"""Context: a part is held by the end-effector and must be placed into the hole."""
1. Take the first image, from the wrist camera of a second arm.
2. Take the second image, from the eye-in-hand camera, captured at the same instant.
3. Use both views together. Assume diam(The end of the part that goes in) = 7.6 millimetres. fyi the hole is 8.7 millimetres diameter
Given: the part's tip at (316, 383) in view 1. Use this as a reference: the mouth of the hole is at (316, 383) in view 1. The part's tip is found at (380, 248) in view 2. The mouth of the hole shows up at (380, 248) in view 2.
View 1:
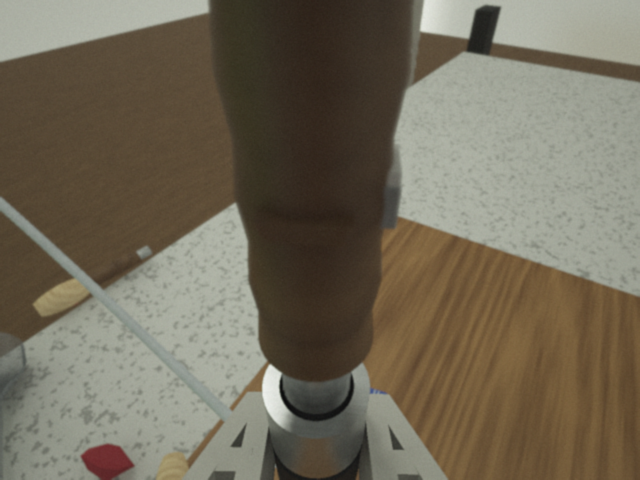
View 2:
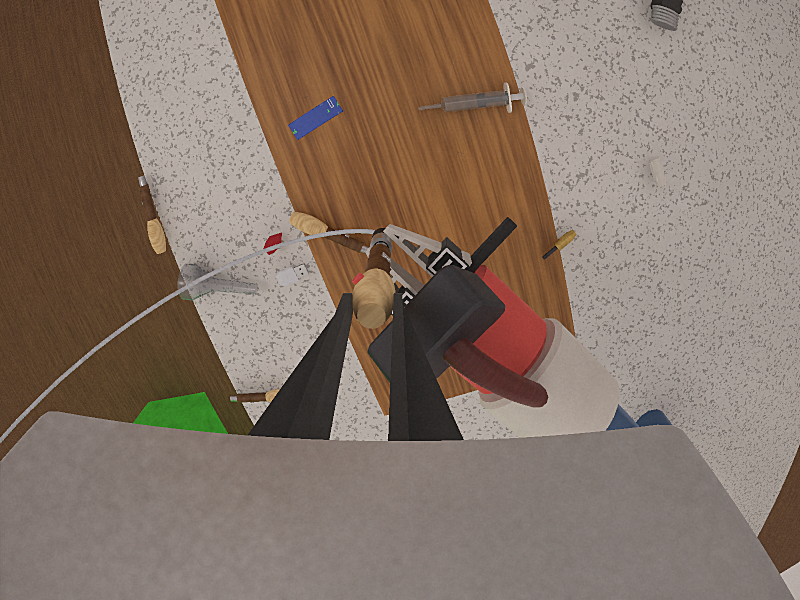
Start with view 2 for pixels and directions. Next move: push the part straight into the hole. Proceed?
Yes. It's lined up and straight, so guide it straight in.
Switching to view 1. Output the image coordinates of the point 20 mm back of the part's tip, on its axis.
(314, 253)
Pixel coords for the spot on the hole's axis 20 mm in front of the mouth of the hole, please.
(314, 255)
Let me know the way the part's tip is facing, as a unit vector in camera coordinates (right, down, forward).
[0.00, 0.76, 0.65]
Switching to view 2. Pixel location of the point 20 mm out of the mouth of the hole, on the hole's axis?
(379, 260)
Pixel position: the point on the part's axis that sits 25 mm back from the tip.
(378, 263)
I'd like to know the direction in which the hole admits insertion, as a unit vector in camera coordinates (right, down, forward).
[0.00, -0.40, 0.92]
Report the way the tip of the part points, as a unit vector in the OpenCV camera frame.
[0.00, -0.40, 0.92]
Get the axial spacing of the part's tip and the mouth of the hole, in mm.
0.2
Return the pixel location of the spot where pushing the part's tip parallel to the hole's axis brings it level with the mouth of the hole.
(380, 248)
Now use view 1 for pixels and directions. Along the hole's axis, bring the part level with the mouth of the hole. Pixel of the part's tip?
(316, 383)
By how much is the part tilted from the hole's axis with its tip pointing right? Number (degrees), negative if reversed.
0
